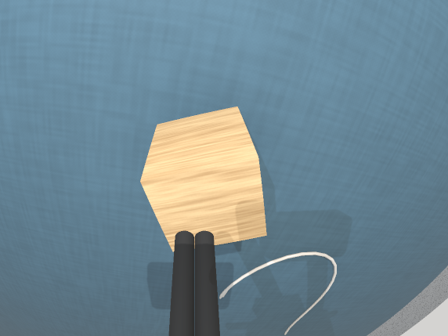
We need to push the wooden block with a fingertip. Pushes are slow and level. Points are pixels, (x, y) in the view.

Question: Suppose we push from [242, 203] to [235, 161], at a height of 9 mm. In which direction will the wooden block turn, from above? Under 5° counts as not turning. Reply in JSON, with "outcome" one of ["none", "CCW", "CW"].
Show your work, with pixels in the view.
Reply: In the view, it goes mostly up.
The center of mass is at [207, 175]. Projected to the push's height, it's at [206, 156].
The push's line passes right of the center of mass.
Pushing up, right of the center of mass, turns it counterclockwise.
Answer: {"outcome": "CCW"}
